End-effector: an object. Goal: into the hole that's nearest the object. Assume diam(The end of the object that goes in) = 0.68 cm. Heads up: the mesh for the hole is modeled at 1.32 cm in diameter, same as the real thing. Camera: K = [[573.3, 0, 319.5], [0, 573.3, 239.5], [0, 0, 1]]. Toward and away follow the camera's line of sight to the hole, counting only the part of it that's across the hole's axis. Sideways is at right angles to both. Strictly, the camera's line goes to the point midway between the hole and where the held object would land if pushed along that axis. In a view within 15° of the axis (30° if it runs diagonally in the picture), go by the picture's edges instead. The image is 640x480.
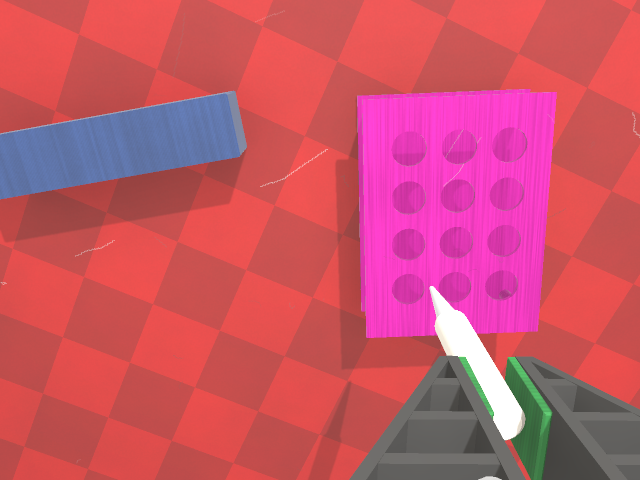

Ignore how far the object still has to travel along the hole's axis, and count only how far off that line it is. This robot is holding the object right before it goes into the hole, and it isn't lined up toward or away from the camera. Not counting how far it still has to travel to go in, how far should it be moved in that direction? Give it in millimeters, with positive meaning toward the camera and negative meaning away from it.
+1.7 mm
